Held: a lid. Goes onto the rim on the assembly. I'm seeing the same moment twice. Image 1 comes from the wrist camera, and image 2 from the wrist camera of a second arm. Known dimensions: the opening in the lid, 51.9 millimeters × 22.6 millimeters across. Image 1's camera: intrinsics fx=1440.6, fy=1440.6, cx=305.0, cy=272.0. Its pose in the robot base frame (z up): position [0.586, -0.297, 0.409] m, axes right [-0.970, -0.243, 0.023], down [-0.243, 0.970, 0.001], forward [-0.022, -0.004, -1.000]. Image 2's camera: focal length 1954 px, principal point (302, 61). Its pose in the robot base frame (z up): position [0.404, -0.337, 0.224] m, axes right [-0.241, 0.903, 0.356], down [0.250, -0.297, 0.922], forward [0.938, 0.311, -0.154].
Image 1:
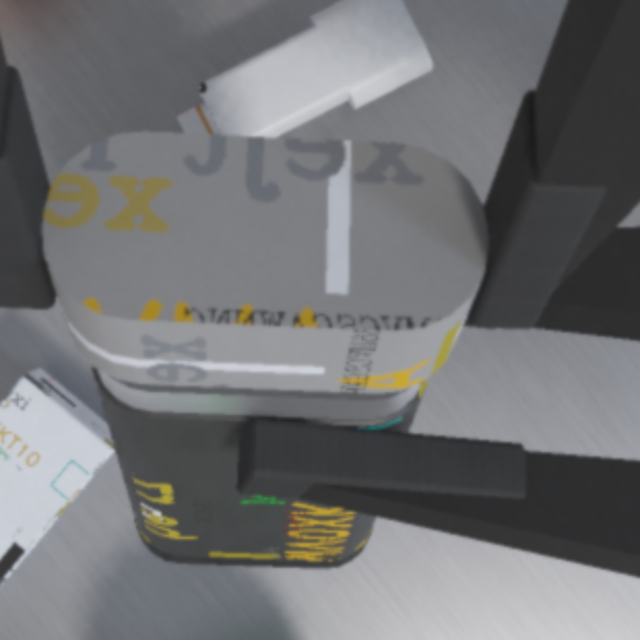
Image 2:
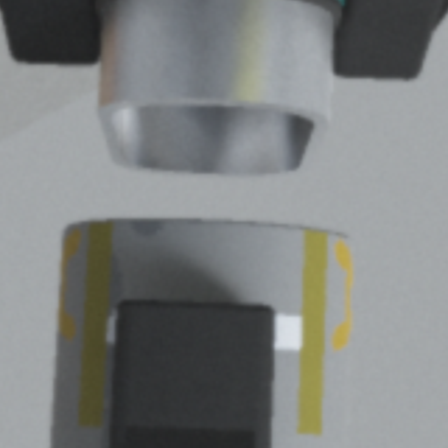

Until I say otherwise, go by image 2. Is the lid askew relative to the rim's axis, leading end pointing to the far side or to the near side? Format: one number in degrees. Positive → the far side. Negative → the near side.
0
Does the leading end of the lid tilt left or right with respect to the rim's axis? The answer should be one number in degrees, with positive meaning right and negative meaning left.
0
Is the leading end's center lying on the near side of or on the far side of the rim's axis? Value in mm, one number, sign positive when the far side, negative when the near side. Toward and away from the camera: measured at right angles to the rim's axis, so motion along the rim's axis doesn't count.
0
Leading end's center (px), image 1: (263, 302)
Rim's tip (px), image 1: (262, 328)
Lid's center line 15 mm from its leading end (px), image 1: (265, 259)
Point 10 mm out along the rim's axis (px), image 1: (263, 303)
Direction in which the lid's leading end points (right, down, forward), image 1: [-0.04, 0.39, 0.92]
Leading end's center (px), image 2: (207, 250)
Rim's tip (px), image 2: (212, 143)
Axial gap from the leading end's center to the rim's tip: 10 mm
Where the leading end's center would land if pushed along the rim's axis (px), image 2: (212, 143)
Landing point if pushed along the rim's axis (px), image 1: (262, 328)
